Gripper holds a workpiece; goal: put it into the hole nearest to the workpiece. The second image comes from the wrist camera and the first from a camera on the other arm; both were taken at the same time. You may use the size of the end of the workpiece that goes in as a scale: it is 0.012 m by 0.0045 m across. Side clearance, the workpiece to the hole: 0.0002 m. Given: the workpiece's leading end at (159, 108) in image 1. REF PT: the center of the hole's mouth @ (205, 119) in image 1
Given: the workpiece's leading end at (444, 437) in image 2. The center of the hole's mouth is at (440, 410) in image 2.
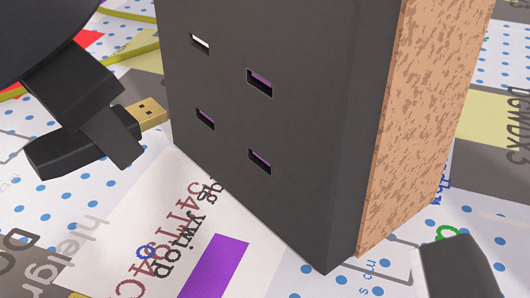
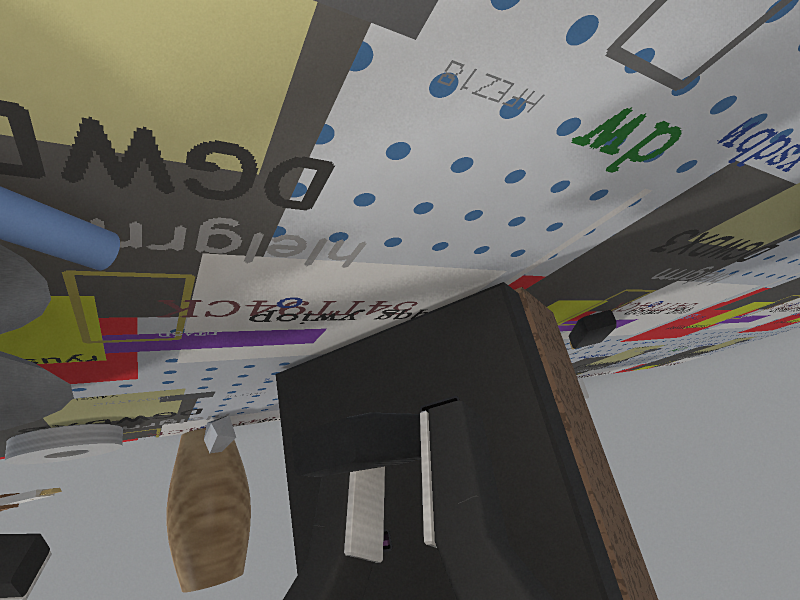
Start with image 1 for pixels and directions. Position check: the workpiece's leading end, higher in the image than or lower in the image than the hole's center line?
higher
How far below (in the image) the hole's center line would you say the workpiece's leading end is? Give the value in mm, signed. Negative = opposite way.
-10.6
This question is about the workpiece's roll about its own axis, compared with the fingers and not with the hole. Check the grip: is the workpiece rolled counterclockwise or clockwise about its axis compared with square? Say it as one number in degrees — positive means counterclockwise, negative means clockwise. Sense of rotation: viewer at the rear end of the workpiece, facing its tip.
0
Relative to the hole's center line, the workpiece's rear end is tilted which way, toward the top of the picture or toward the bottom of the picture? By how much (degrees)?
1 degree down
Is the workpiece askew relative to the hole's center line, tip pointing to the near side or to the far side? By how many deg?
2 degrees to the near side
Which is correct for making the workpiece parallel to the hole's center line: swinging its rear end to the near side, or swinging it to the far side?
near side
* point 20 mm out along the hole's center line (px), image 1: (160, 139)
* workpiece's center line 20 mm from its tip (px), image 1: (110, 130)
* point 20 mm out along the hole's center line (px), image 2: (407, 411)
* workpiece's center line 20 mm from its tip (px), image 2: (405, 440)
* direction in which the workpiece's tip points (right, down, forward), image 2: [0.51, 0.24, 0.83]
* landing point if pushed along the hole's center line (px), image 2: (466, 434)
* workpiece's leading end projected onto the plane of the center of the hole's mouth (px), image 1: (194, 93)
